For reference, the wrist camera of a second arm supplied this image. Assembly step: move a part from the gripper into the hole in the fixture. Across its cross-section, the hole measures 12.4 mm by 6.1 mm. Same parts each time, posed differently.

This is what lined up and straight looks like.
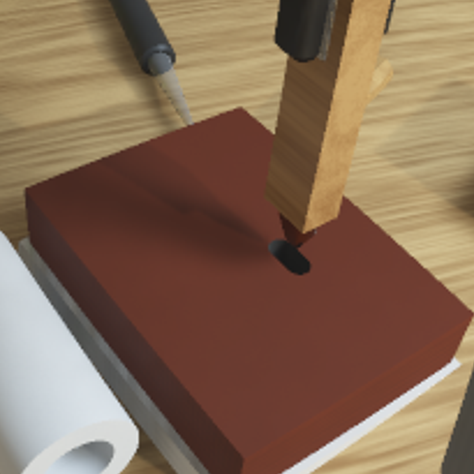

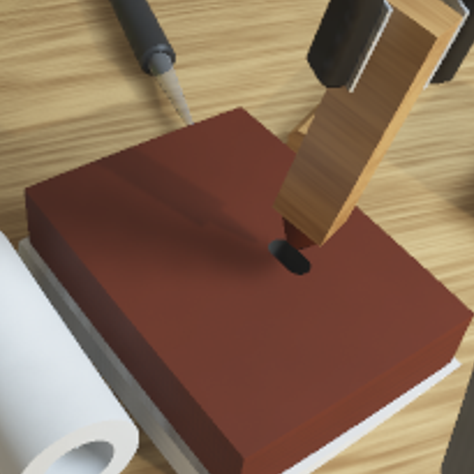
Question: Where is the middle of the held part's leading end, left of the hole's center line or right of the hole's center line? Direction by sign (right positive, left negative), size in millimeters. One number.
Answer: 0
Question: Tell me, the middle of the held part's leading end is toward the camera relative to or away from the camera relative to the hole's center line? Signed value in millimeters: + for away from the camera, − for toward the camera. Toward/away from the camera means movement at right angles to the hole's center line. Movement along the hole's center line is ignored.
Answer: -2
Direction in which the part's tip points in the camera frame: [-0.22, 0.51, 0.83]

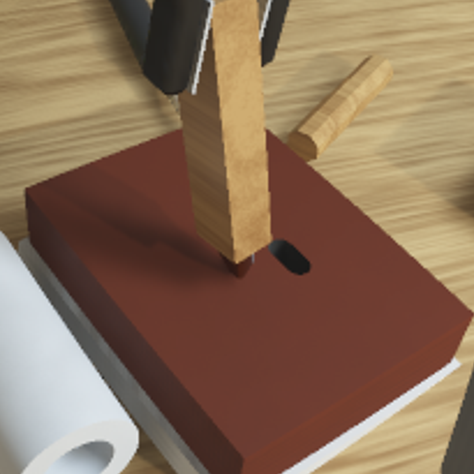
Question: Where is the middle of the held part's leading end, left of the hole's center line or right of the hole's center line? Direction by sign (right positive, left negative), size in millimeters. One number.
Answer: -11
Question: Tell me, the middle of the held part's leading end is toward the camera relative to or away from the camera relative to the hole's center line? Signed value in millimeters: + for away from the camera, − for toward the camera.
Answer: -9
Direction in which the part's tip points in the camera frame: [0.09, 0.68, 0.73]

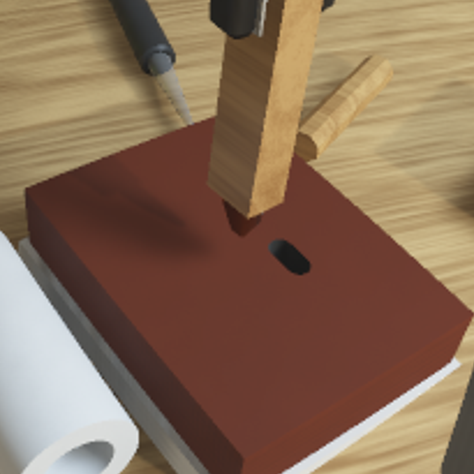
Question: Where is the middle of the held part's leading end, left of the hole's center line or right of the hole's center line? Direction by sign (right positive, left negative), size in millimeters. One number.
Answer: -13
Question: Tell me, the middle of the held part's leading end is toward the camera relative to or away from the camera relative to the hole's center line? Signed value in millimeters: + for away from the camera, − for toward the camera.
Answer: -3
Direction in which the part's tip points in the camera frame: [-0.10, 0.69, 0.72]

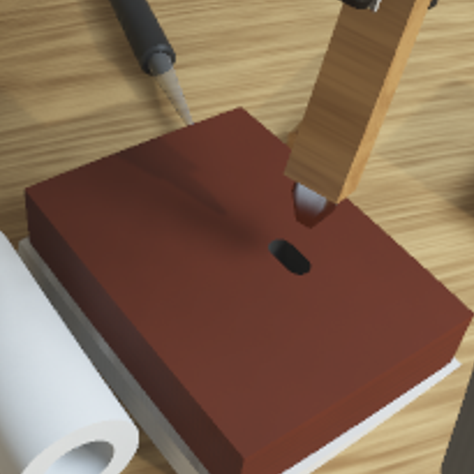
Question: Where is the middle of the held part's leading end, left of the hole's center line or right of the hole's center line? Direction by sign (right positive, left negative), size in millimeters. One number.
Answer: 2
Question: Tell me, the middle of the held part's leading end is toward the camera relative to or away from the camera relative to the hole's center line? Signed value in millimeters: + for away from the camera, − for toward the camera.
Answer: 0
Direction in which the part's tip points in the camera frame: [-0.25, 0.76, 0.60]
